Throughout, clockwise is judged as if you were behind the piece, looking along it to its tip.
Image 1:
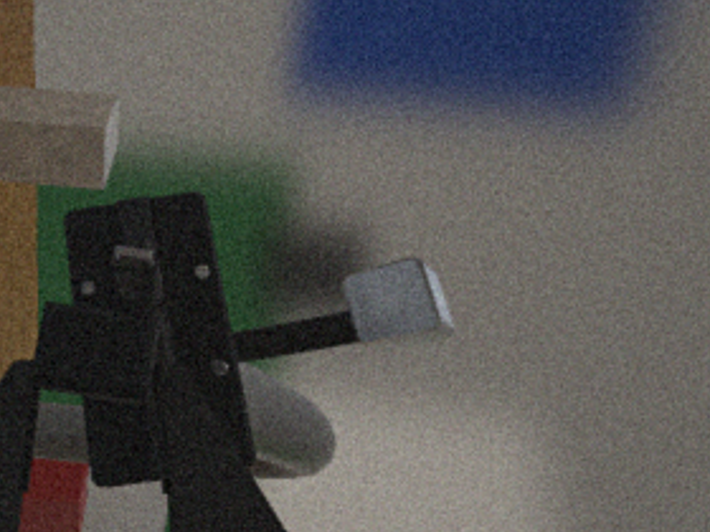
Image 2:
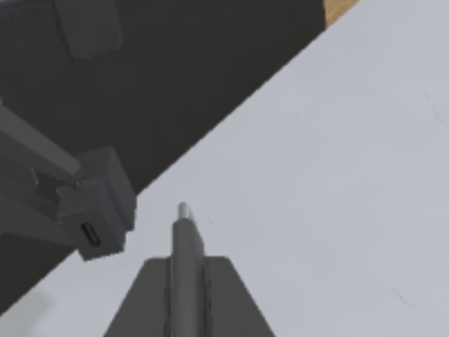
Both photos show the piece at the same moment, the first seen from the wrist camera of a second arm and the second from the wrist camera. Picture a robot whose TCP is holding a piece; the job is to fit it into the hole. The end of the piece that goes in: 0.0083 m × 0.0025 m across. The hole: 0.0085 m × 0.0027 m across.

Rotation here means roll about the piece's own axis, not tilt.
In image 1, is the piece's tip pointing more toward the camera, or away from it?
Toward

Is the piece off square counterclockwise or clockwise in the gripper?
Counterclockwise
